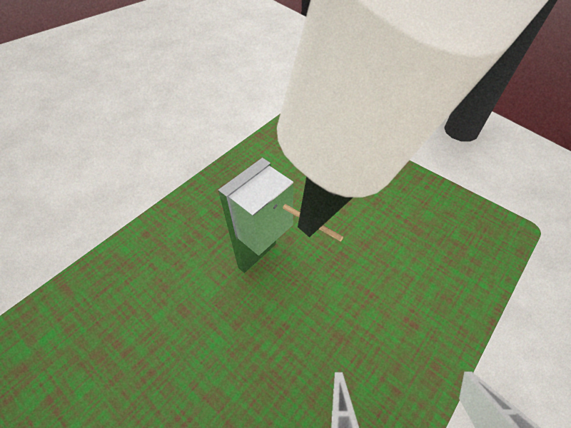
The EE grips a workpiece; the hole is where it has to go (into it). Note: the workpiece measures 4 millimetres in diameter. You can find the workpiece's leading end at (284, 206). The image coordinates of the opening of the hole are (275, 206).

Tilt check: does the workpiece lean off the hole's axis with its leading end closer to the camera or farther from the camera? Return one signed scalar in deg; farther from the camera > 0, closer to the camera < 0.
2.4
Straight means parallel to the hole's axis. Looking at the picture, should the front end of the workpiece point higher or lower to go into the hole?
higher
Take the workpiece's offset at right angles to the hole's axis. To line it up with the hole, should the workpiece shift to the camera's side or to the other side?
the other side
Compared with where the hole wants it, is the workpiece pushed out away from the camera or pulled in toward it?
Pulled in
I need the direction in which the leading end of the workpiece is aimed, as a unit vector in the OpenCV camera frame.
[-0.78, -0.45, 0.44]
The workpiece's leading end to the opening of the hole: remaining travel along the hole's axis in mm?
9.6 mm
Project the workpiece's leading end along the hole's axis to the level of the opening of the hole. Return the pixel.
(275, 199)
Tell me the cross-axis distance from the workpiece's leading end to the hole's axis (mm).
7.7 mm
